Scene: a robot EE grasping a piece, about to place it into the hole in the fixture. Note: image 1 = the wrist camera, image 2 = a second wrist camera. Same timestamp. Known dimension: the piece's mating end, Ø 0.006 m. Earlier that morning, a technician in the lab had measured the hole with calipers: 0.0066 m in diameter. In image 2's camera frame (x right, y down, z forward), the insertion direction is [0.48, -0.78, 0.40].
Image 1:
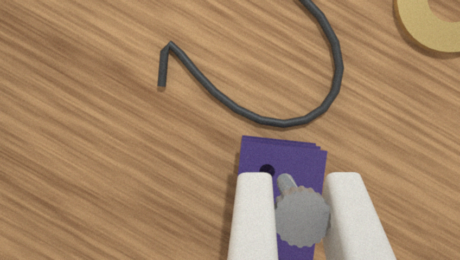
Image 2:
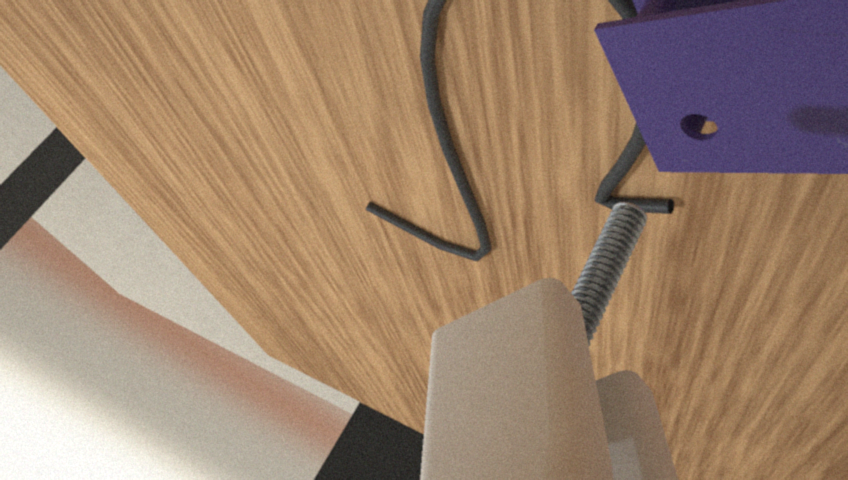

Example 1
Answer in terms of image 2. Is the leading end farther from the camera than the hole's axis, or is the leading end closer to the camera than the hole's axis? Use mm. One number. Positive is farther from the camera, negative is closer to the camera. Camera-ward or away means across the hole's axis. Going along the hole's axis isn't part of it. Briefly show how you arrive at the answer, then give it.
Leading end at (630, 212), hole at (698, 127)
Gap along the axis ≈ 24.3 mm
Pushed straight in, it lands at (680, 108)
Its miss has a component of 11.3 px closer to the camera
Scale that way ≈ 3.91 px/mm
Offset = 11.3 / 3.91 = 2.9 mm
Answer: -2.9
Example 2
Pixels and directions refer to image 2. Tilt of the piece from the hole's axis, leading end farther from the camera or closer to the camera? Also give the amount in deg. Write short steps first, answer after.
If it were straight, the piece would be seen about 56° from end-on
It's seen about 56° from end-on
Its back end leans 56 - 56 = 0°
Answer: 0°
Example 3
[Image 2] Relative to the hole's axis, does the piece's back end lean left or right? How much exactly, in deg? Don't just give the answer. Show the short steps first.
Leading end at (630, 212)
10 mm back along its center line: (607, 261)
If it were straight, that would be at (607, 261)
The difference has a component of 0.0 px right
At about 6.53 px/mm, that's 0.0 / 6.53 = 0.0 mm
Its back end leans asin(0.0 / 10) = 0° that way
Answer: 0°
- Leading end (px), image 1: (284, 181)
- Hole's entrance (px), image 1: (267, 171)
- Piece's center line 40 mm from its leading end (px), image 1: (301, 217)
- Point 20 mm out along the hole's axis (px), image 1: (270, 182)
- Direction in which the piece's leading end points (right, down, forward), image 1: [0.04, -0.09, 1.00]
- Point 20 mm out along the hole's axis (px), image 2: (660, 212)
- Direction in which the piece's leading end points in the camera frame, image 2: [0.48, -0.78, 0.40]
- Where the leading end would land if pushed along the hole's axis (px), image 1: (278, 168)
